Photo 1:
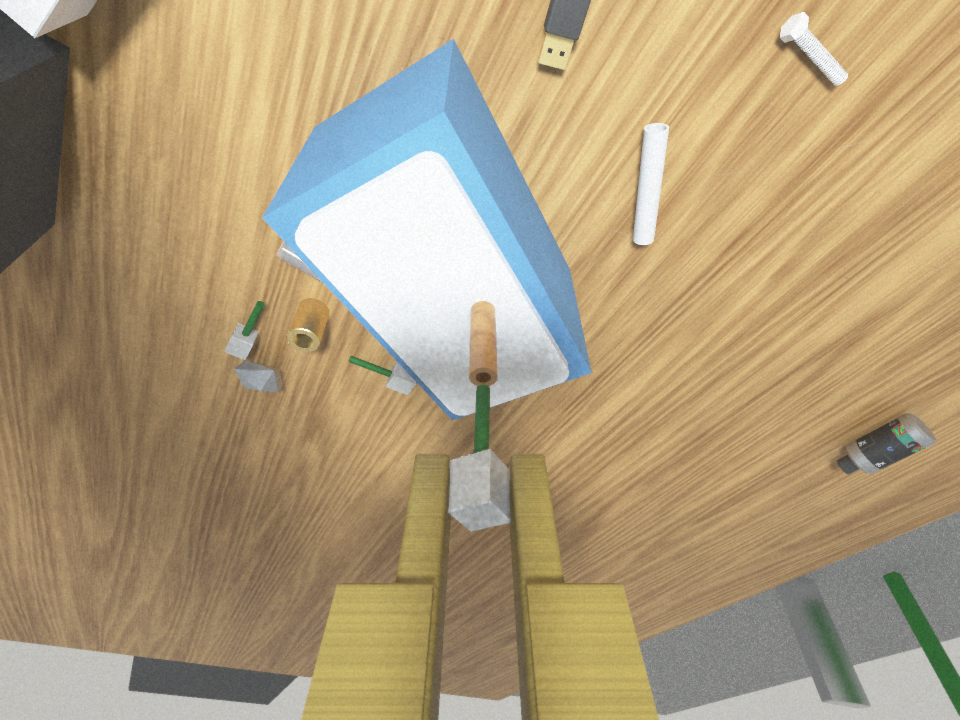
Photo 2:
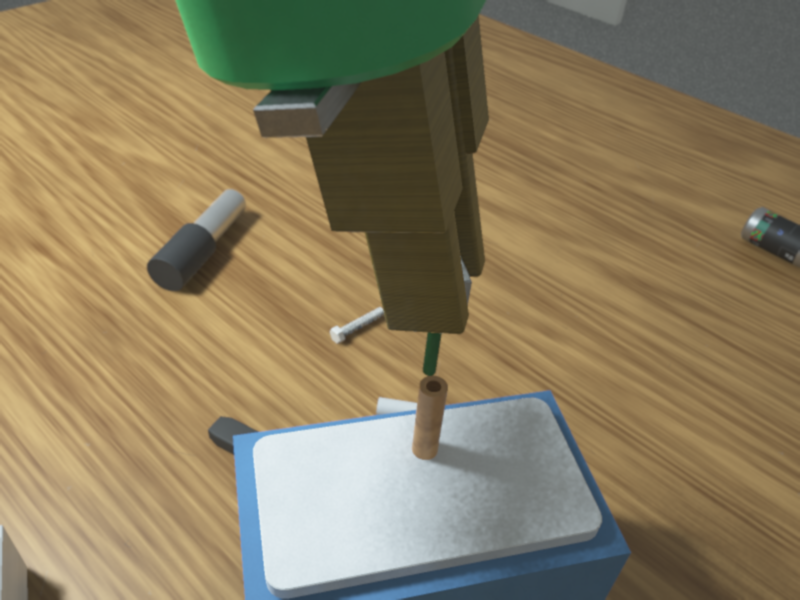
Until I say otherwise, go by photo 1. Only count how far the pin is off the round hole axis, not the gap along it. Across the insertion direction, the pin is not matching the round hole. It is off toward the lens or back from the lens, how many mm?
Toward the lens, 2.3 mm.

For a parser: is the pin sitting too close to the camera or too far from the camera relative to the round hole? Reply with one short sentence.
It is too close to the camera.

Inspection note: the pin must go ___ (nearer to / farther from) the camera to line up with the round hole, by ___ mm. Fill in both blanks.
Farther from, 2.3 mm

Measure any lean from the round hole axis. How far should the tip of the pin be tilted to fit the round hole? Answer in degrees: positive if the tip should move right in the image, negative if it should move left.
-2°

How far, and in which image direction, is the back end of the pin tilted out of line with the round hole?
2° to the left
